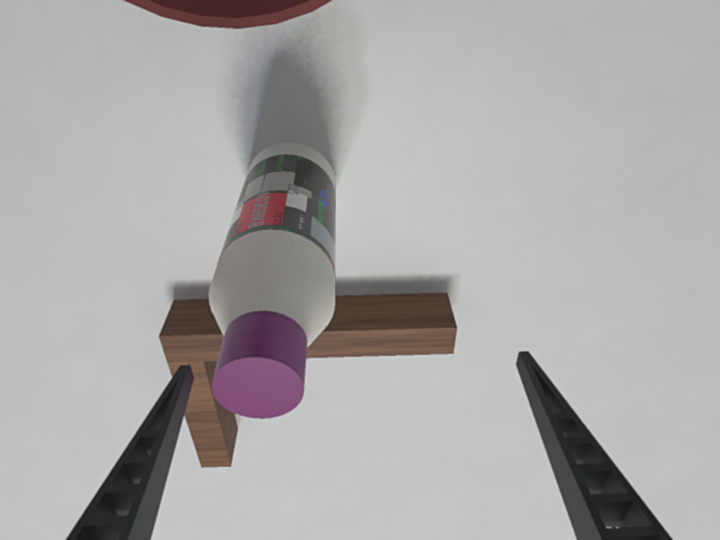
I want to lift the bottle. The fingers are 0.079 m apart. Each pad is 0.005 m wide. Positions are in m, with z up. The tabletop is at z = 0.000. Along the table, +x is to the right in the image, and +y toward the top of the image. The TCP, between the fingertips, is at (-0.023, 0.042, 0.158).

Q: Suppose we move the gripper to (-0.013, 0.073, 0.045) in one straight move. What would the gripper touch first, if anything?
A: Nothing

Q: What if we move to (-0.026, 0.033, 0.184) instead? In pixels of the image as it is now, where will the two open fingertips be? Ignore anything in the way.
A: (154, 491) and (527, 474)

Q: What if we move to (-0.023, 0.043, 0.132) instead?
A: (213, 300) and (491, 289)

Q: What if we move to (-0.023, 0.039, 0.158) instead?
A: (194, 377) and (515, 364)

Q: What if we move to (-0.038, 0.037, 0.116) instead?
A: (176, 283) and (427, 273)

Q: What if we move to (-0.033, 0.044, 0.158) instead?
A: (146, 366) and (475, 353)

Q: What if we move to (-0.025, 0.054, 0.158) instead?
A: (170, 333) and (516, 319)
